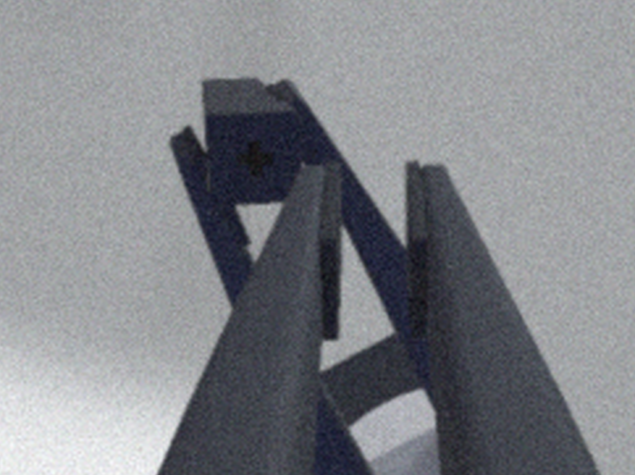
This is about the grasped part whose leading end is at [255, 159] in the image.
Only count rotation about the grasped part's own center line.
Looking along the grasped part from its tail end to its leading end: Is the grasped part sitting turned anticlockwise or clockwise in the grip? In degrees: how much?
24° anticlockwise
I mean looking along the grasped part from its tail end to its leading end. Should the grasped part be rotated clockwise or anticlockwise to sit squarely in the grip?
Clockwise
